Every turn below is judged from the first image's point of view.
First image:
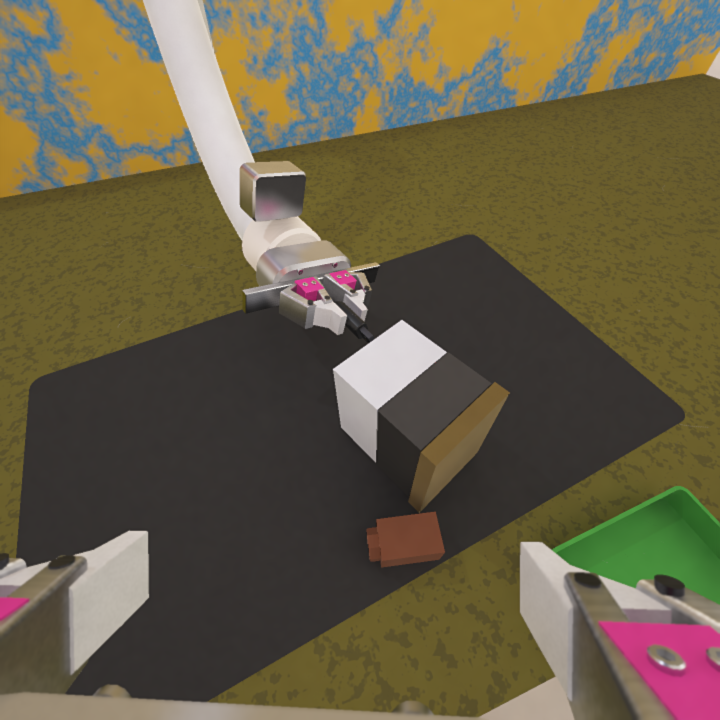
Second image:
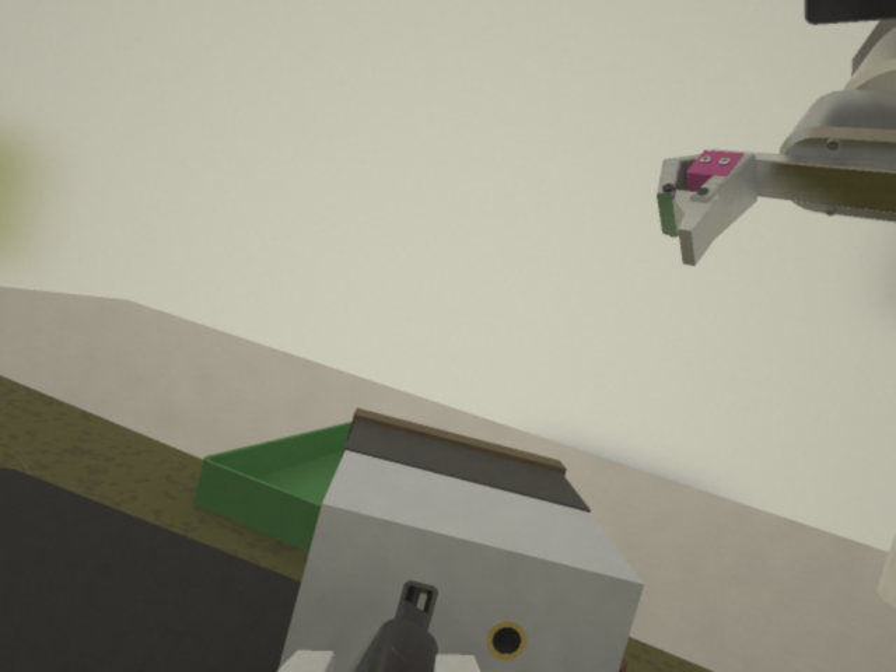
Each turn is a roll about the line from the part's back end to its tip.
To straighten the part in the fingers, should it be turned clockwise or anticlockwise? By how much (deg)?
31° clockwise
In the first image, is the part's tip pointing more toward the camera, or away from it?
toward
